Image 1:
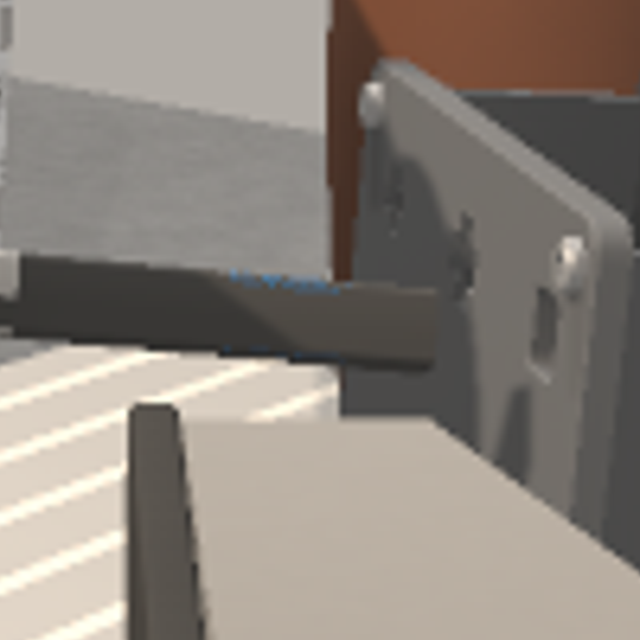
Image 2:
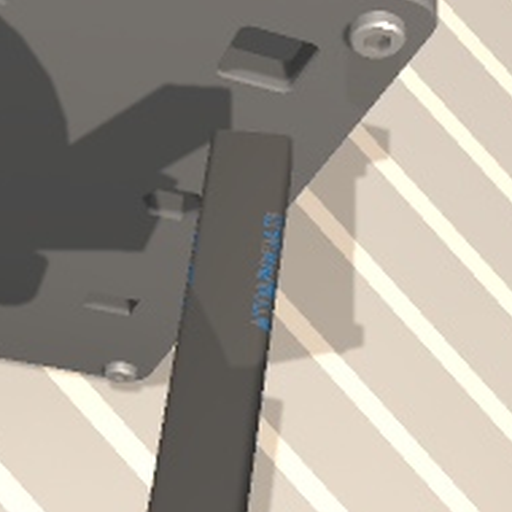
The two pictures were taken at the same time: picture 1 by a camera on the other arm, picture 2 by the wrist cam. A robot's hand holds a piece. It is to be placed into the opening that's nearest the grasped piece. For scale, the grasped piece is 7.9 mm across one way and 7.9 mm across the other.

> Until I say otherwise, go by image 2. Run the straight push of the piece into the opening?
Not yet. Tilt the piece's rear end 4 degrees to the right and 4 degrees further from the camera, pivoting on its tip. Turn it 22 degrees clockwise, as seen from its rear end. Shift the piece 0.9 mm to the right. Then guide it straight in.

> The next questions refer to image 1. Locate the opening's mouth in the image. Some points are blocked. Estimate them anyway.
(543, 333)

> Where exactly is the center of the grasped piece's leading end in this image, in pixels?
(430, 332)

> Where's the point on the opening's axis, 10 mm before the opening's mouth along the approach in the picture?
(448, 330)

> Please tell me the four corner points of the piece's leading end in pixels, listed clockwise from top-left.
(425, 300), (440, 288), (435, 366), (420, 375)

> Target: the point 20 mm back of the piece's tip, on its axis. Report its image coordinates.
(236, 315)

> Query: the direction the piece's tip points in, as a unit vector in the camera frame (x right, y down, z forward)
[0.99, 0.09, 0.05]

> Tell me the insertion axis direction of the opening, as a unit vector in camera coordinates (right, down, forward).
[0.99, 0.03, 0.13]

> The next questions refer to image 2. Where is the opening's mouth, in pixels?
(266, 60)

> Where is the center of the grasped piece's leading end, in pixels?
(252, 156)

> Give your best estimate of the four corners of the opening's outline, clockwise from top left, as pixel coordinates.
(243, 25), (319, 47), (288, 92), (215, 73)

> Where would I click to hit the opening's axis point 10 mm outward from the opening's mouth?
(262, 142)

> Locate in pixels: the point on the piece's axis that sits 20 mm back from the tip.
(226, 330)

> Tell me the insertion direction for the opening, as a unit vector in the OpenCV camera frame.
[0.05, -0.92, 0.38]

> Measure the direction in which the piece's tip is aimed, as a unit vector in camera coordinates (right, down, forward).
[0.13, -0.89, 0.44]

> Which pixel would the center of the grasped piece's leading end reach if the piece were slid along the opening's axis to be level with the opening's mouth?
(257, 61)

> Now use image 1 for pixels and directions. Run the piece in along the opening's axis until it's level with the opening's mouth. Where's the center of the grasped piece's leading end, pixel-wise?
(540, 335)
